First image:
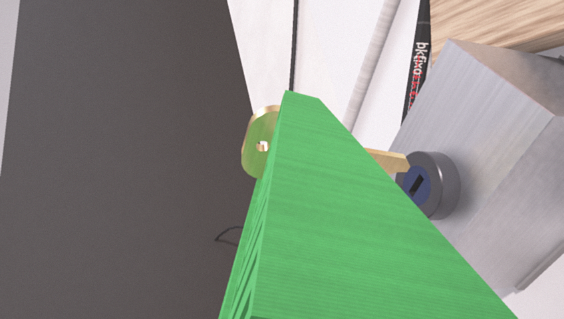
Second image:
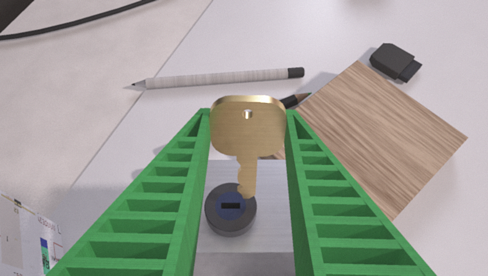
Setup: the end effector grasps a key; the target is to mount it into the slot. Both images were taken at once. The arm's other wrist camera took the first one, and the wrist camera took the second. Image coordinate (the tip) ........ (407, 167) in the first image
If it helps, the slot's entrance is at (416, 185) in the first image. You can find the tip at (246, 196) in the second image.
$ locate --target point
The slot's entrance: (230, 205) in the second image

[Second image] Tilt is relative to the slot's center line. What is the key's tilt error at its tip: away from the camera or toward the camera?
The tip is off by 10.6° toward the camera.

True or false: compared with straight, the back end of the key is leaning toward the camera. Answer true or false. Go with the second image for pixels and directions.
false

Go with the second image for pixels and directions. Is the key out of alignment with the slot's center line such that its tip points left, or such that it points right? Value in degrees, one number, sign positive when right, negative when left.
-0.6

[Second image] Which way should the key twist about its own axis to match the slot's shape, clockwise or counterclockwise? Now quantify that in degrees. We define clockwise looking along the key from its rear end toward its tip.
1.8° counterclockwise

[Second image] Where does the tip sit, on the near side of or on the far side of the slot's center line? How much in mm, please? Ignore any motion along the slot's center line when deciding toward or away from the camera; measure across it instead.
1.3 mm to the far side

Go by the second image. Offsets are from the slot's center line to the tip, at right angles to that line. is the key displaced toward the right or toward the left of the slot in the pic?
toward the right
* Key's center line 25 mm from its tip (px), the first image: (338, 155)
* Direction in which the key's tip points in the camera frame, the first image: [0.96, 0.15, 0.23]
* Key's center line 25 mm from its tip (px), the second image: (246, 159)
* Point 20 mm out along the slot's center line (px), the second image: (229, 186)
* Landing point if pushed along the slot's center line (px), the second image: (245, 202)
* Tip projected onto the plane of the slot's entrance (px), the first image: (423, 167)
